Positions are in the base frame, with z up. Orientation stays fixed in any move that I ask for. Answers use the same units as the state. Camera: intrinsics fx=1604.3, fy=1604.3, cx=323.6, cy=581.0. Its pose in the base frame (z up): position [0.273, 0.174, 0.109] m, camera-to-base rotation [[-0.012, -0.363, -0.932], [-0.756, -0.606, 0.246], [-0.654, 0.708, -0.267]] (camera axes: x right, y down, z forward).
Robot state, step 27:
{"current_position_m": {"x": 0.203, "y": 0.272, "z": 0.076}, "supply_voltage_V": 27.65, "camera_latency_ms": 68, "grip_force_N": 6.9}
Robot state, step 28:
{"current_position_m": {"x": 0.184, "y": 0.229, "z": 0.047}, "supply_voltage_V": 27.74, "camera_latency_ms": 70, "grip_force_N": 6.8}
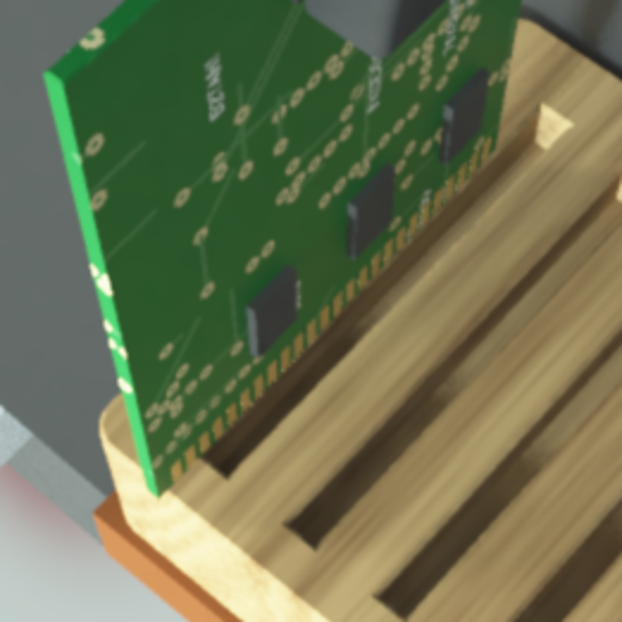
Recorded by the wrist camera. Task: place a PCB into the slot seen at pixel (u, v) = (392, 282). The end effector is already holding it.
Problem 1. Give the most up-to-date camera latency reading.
70 ms
